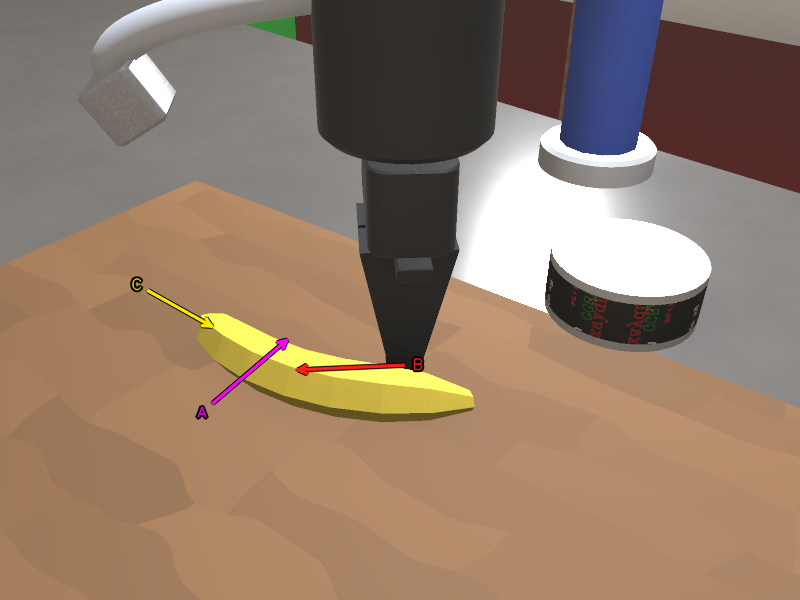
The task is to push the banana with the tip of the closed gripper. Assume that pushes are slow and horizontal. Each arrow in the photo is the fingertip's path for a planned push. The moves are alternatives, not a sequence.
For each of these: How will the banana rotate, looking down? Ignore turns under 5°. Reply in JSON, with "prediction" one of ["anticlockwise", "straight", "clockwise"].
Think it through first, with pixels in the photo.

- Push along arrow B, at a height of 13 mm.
Center of mass: (306, 371)
Path: (403, 365) to (298, 369)
The line of the push goes through the center of mass.
The fingertip meets that side 74° from head-on, so it slides along it, and the force ends up left of the center of mass.
That turns it clockwise.
Answer: {"prediction": "clockwise"}

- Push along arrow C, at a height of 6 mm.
Center of mass: (306, 371)
Path: (148, 290) to (211, 326)
The line of the push goes through the center of mass.
That leaves almost no lever to turn it.
Answer: {"prediction": "straight"}
